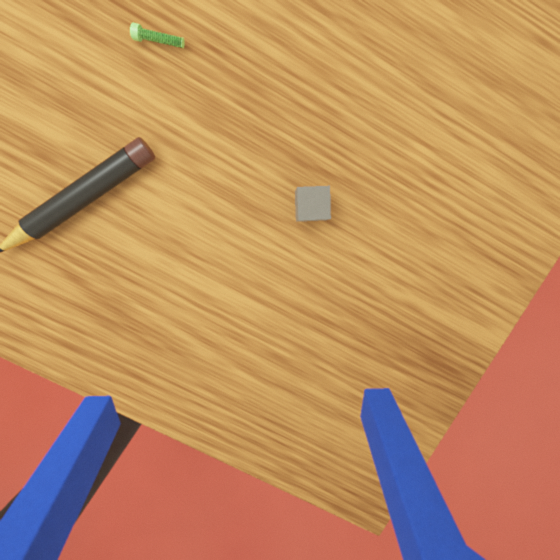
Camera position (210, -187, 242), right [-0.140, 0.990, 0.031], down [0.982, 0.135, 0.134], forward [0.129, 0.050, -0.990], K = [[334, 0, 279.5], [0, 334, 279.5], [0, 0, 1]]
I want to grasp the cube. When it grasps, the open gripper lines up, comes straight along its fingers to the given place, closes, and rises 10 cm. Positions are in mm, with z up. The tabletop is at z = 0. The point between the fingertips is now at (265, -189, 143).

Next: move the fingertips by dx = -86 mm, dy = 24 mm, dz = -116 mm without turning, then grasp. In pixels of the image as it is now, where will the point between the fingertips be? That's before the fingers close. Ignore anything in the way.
(311, 190)

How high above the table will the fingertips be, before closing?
27 mm

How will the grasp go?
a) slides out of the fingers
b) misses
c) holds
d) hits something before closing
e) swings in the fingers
b

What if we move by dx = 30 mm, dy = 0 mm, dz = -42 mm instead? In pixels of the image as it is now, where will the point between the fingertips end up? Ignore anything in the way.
(240, 421)

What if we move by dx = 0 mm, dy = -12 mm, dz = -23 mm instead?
(213, 372)

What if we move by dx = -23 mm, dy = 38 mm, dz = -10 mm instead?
(361, 342)

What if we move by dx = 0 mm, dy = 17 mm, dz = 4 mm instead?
(293, 419)

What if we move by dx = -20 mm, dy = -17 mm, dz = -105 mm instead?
(232, 286)

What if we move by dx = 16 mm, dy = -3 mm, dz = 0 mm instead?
(224, 453)

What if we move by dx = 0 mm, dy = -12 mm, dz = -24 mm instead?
(214, 371)
